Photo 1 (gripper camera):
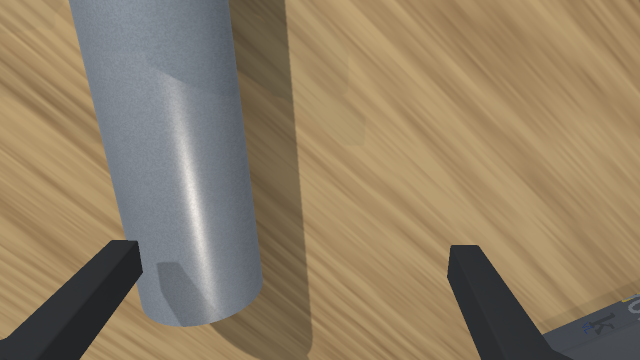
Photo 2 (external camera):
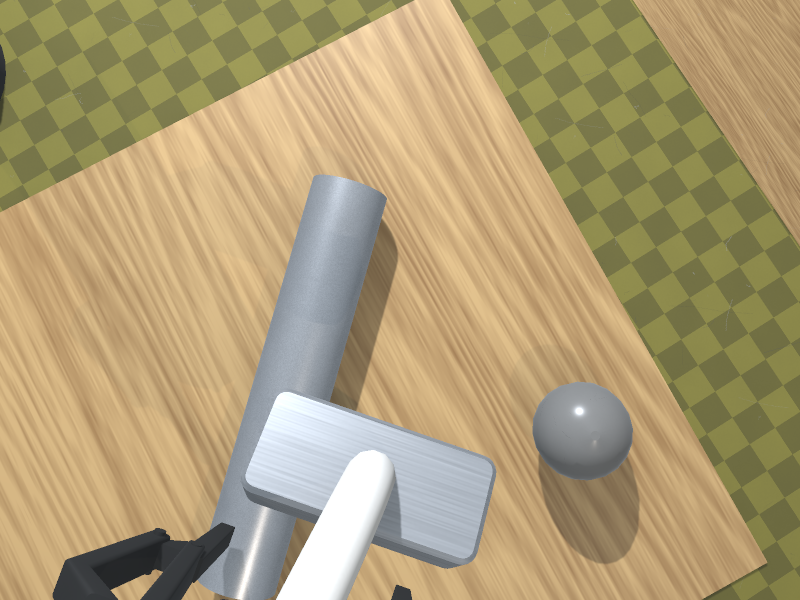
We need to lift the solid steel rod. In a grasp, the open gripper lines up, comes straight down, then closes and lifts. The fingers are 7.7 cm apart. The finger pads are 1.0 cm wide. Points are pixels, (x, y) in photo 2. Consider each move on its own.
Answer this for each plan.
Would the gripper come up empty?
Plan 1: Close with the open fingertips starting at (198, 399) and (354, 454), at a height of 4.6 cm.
Yes
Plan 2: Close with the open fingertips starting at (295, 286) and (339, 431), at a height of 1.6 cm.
Yes
